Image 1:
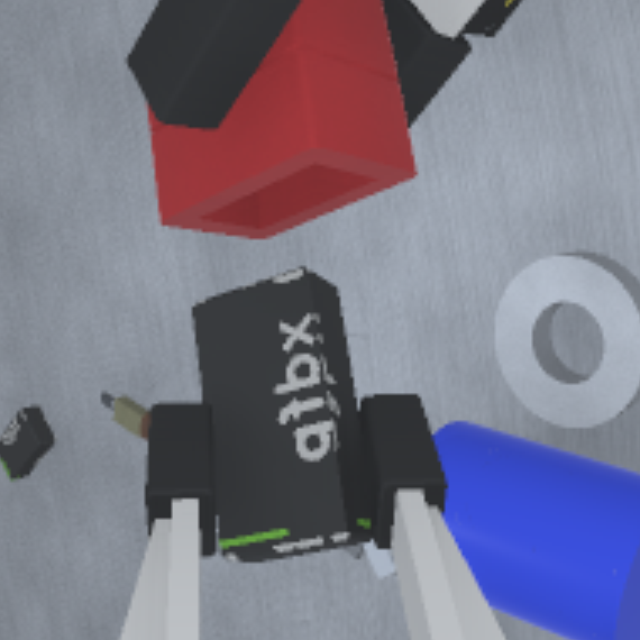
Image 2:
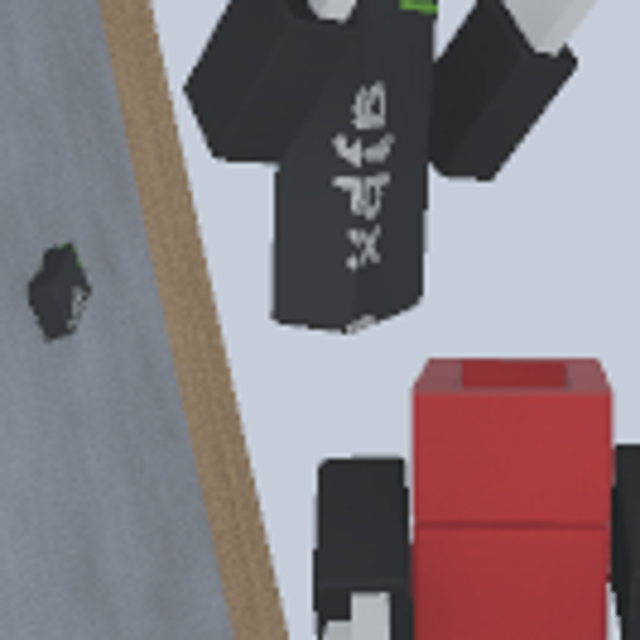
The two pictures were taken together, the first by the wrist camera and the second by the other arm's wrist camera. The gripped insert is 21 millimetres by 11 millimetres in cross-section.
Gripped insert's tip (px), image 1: [263, 291]
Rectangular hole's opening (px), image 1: [285, 199]
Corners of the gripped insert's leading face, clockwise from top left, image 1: [198, 301], [303, 266], [329, 282], [227, 314]
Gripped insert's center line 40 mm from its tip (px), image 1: [298, 539]
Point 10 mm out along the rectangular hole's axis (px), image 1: [296, 273]
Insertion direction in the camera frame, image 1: [-0.10, -0.99, 0.14]
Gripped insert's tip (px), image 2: [348, 316]
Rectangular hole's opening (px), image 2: [512, 374]
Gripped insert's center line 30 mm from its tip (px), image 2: [359, 78]
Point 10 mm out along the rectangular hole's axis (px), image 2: [512, 280]
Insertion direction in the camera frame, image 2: [0.02, 0.98, 0.19]
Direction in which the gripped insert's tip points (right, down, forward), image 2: [-0.04, 0.95, 0.30]
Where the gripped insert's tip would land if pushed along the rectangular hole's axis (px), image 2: [349, 346]
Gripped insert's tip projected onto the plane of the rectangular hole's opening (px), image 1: [261, 268]
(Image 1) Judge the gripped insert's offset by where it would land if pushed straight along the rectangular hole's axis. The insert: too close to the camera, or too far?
Too far
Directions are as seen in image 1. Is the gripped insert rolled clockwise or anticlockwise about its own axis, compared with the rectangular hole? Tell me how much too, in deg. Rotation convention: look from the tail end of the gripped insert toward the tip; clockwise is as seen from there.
Clockwise, 18°
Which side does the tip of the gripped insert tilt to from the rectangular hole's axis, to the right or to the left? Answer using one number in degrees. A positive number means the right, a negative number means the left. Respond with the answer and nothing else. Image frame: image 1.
-1
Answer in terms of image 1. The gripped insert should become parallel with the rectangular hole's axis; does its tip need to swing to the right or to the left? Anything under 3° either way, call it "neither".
neither
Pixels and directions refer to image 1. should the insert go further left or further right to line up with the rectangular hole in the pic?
further right
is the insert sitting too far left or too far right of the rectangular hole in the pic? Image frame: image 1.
too far left
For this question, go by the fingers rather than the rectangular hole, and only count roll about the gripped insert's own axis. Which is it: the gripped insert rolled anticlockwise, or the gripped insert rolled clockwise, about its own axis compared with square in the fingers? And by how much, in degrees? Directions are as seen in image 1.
Anticlockwise, 31°
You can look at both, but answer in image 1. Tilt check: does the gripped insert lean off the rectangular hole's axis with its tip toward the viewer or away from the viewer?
Away
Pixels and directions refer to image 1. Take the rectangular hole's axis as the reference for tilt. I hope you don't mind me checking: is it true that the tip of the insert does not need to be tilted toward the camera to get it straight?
No
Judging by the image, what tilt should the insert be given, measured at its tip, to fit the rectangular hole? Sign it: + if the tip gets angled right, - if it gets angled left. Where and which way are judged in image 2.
4°
